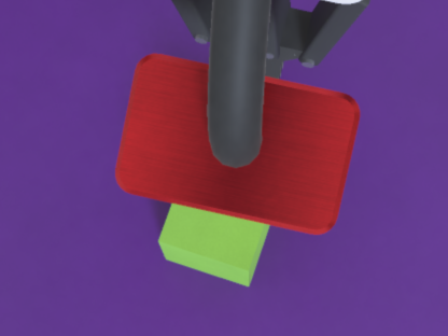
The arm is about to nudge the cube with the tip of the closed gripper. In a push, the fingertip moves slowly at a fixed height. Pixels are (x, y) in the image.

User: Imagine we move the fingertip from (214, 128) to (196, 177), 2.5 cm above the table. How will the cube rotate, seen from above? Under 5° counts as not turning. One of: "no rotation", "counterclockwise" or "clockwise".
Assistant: counterclockwise
